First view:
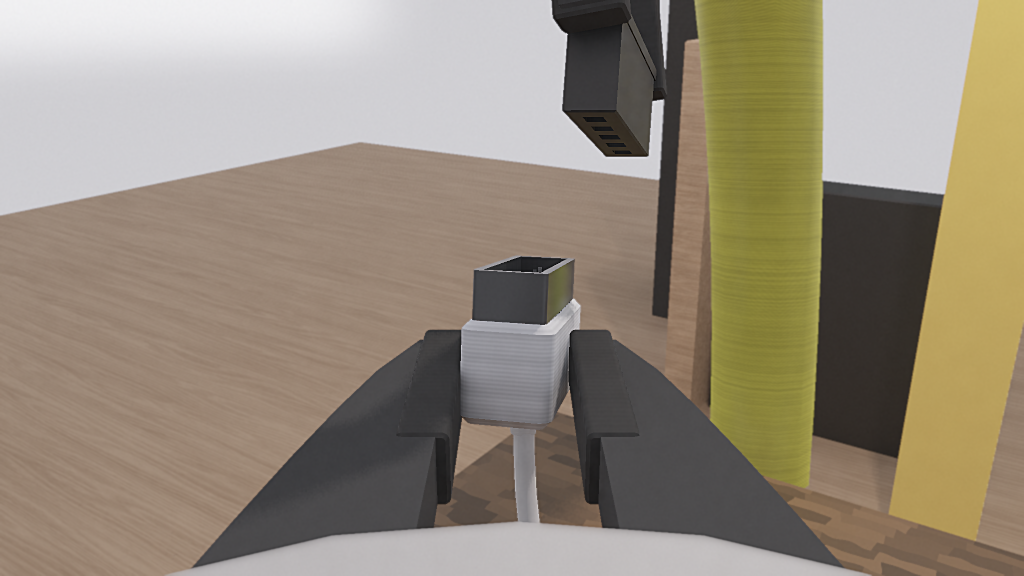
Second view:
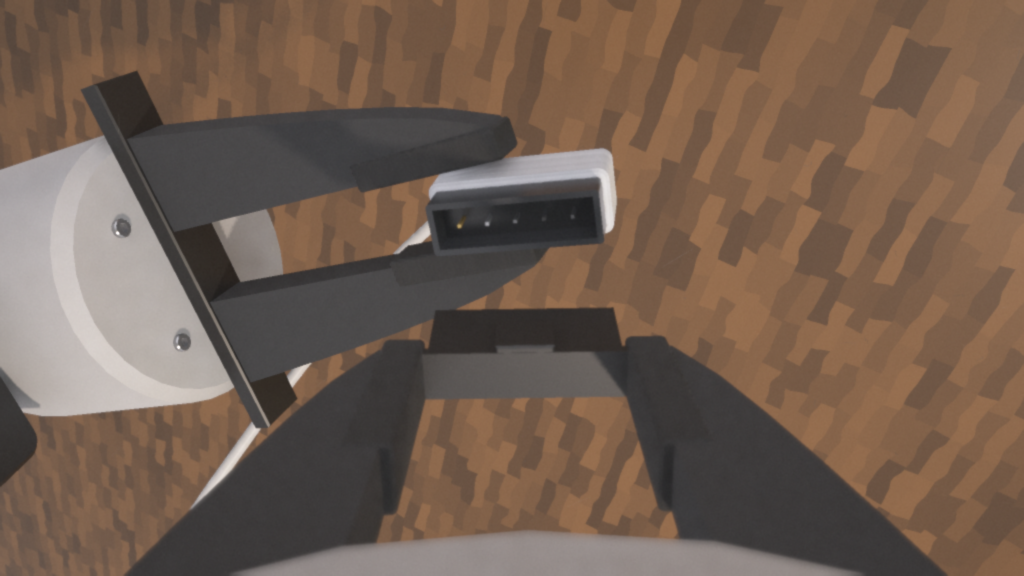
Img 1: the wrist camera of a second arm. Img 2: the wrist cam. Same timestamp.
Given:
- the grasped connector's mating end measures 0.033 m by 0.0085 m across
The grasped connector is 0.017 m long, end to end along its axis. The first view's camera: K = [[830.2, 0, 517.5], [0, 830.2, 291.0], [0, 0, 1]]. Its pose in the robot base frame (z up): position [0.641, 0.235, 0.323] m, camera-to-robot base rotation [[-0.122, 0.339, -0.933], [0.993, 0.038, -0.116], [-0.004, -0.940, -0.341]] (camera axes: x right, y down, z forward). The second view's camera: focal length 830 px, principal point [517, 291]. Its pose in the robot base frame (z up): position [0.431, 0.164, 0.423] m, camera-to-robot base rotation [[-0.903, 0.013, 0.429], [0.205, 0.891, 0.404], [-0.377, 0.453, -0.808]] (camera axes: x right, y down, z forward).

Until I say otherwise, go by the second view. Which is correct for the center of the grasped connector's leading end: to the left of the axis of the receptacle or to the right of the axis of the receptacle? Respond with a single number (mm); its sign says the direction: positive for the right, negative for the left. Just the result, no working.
8.6
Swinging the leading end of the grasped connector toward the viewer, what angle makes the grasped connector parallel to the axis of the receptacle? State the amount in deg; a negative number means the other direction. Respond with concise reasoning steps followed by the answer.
Leading end at [524, 327]
10 mm back along its center line: [525, 355]
If it were straight, that would be at [516, 355]
The difference has a component of 2.7 px toward the viewer
At about 4.78 px/mm, that's 2.7 / 4.78 = 0.6 mm
Its rear end leans asin(0.6 / 10) = 3° that way, so its leading end points away from the viewer
Answer: 3
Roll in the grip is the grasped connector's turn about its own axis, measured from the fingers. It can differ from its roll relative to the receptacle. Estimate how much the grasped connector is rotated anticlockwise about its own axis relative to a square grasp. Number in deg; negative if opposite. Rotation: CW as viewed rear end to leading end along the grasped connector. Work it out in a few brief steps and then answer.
Across its leading end, its midline runs from [436, 329] to [612, 326]
Square in the fingers, that would run from [436, 329] to [612, 326]
So it's rolled about 0°
Answer: 0
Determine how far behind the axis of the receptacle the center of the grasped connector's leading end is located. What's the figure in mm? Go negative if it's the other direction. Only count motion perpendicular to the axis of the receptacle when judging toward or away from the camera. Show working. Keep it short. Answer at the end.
The second view: leading end at [524, 327], receptacle at [514, 224]
The first view: leading end at [609, 137], receptacle at [529, 263]
Let g be the gap along the axis, d the offset away from the second view's camera, and s the offset to the right in the second view
s ≈ 8.6 mm
In the second view it looks 17.2 mm out along the axis: 0.41 g + 0.91 d - 0.06 s = 17.2
In the first view it looks 22.1 mm out along the axis: 1.0 g - 0.04 d + 0.06 s = 22.1
Solving: g = 22.0 mm, d = 9.6 mm
Answer: 9.6
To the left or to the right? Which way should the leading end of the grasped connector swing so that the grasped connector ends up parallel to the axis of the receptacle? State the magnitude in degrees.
Right, 8°
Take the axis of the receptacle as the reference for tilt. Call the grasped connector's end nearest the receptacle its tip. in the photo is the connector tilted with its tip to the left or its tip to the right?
left
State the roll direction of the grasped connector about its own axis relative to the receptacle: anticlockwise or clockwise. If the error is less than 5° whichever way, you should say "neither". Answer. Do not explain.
Clockwise
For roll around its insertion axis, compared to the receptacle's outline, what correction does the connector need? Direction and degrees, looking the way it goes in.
Counterclockwise 7°
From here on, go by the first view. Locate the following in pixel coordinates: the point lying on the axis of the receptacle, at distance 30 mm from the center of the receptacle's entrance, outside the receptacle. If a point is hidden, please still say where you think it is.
[537, 86]
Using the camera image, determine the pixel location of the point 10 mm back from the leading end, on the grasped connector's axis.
[613, 79]
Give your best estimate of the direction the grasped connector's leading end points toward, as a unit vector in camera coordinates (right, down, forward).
[-0.07, 1.00, -0.03]
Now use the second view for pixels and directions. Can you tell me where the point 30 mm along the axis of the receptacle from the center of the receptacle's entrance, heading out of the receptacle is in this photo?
[487, 289]
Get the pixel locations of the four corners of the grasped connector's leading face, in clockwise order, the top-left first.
[435, 309], [613, 306], [611, 346], [438, 348]
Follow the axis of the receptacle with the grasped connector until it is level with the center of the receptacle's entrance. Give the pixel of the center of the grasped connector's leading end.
[539, 276]
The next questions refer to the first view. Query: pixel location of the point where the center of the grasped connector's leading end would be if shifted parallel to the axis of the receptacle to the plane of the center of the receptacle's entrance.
[603, 265]
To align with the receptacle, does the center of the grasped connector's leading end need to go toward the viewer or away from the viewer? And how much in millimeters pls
Toward, 2.1 mm
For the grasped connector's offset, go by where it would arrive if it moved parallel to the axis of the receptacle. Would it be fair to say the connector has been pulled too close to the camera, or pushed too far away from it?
pushed
